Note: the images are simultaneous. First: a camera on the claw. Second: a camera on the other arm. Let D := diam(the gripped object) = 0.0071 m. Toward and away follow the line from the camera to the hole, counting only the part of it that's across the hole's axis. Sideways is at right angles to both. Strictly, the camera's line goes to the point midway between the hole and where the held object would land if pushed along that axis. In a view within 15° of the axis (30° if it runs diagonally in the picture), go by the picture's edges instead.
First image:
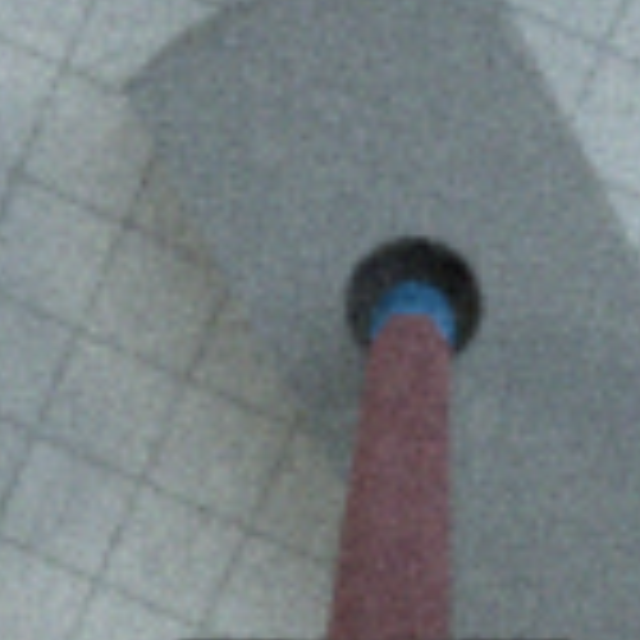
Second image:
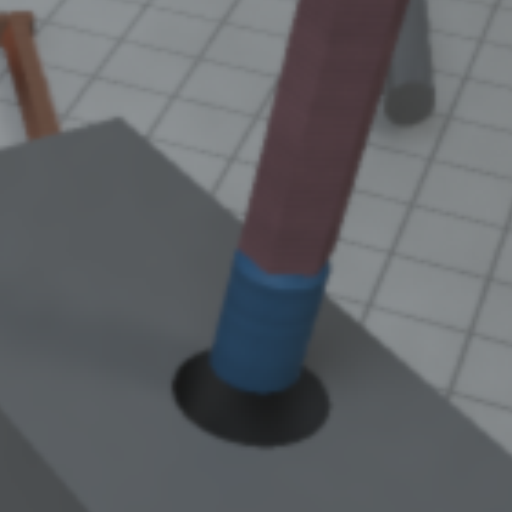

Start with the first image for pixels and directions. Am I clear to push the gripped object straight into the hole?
Yes. It's lined up and straight, so guide it straight in.
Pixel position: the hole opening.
(413, 304)
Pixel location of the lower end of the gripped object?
(413, 319)
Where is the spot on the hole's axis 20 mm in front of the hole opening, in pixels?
(409, 357)
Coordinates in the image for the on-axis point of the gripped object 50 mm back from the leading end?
(400, 477)
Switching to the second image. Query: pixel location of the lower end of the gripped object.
(252, 373)
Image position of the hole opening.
(250, 394)
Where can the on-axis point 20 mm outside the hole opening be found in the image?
(310, 176)
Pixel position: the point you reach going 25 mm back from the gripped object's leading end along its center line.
(330, 85)
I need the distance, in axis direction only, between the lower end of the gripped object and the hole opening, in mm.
1.4 mm
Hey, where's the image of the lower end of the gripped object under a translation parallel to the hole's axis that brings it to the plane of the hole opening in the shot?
(248, 386)
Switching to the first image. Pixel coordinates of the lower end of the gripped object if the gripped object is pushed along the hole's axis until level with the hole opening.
(413, 315)
